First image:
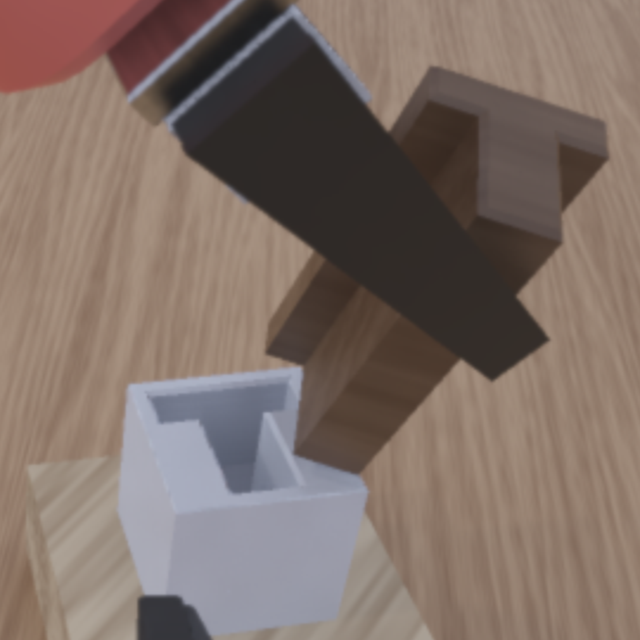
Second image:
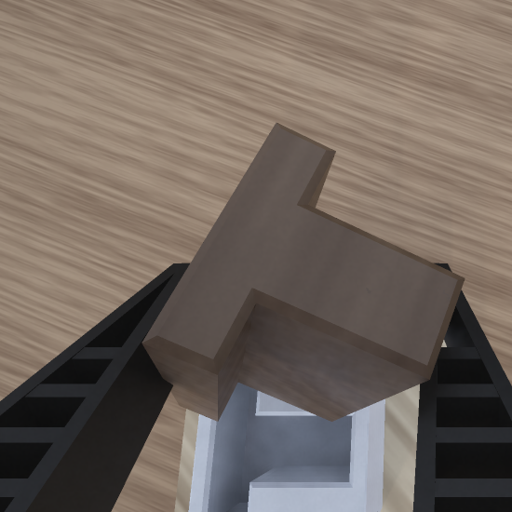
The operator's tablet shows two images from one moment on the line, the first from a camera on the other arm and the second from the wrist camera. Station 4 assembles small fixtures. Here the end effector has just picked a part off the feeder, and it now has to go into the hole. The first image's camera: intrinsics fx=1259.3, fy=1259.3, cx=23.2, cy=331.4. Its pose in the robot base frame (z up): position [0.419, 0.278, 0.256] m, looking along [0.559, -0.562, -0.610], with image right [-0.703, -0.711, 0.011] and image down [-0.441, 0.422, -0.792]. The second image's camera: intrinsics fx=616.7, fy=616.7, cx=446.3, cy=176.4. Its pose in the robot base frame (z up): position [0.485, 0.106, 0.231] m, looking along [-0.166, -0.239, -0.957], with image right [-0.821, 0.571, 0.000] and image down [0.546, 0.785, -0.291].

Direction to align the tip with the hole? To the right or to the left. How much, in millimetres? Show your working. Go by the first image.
Tip at (329, 405), hole at (242, 434)
Gap along the axis ≈ 5.5 mm
Pushed straight in, it lands at (325, 424)
Its miss has a component of 80.0 px to the right
Scale that way ≈ 4.67 px/mm
Offset = 80.0 / 4.67 = 17.1 mm
Answer: left, 17.1 mm

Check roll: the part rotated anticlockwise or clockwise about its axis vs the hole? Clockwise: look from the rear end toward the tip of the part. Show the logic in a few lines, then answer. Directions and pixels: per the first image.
Across its tip, its midline runs from (263, 384) to (395, 426)
Matched to the hole, that would run from (265, 406) to (392, 405)
So it's rolled about 21° clockwise
Answer: clockwise

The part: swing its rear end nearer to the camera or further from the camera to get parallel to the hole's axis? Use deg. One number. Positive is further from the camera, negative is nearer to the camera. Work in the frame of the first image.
13

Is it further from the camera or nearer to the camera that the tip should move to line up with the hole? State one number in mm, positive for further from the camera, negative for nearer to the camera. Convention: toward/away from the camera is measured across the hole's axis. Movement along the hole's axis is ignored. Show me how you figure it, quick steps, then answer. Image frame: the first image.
The first image: tip at (329, 405), hole at (242, 434)
The second image: tip at (281, 365), hole at (281, 448)
Let g be the gap along the axis, d the offset away from the first image's camera, and s the offset to the right in the first image
s ≈ 17.1 mm
In the first image it looks 9.3 mm out along the axis: 0.75 g + 0.66 d - 0.03 s = 9.3
In the second image it looks -17.2 mm across the axis (down is positive): -0.79 d - 0.62 s = -17.2
Solving: g = 5.7 mm, d = 8.4 mm
Answer: -8.4

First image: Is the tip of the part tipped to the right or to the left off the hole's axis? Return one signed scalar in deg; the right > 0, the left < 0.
-15

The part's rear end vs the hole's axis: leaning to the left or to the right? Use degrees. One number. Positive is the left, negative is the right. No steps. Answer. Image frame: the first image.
-15
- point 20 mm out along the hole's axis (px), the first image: (253, 363)
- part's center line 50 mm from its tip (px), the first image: (436, 266)
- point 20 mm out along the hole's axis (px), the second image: (256, 461)
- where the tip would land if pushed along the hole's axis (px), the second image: (286, 365)
